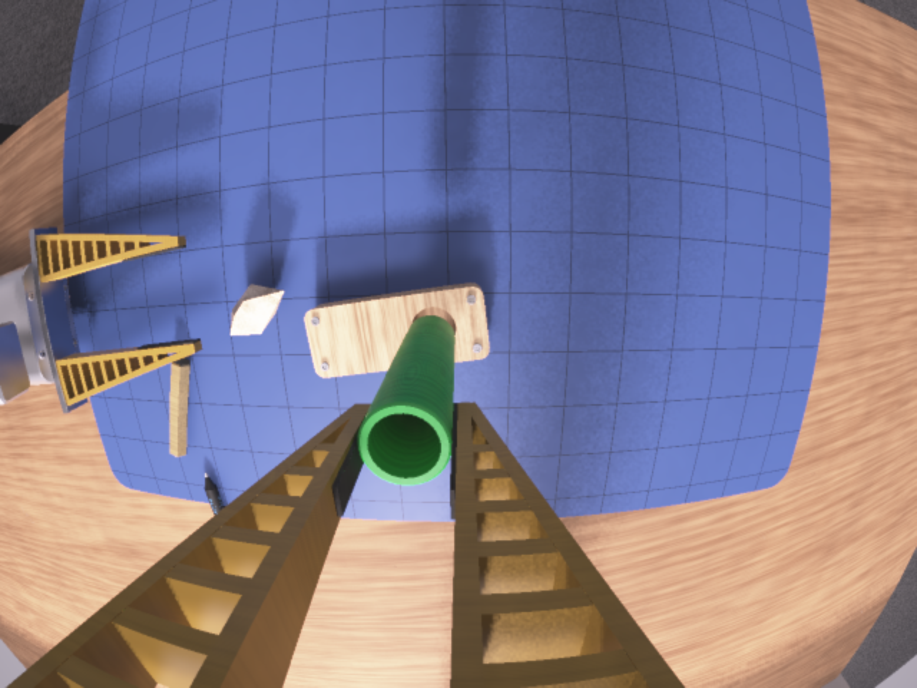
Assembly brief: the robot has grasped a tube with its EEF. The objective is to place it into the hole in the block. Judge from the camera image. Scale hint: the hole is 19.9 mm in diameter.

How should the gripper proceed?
It's lined up and straight, so guide it straight in.
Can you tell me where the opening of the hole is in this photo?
(433, 329)
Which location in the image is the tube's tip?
(430, 339)
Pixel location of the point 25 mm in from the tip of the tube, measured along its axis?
(426, 357)
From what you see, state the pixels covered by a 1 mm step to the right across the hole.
2.3
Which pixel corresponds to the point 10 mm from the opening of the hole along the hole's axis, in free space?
(431, 334)
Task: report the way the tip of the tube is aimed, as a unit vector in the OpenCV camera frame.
[0.00, -0.26, 0.97]
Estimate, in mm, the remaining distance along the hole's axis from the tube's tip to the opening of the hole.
Can't tell exactly from nearly end-on: about 6 to 26 mm. A side view would settle it.
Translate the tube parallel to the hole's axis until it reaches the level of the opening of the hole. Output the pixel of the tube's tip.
(433, 329)
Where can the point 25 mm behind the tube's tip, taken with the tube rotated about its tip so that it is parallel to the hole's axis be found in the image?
(425, 357)
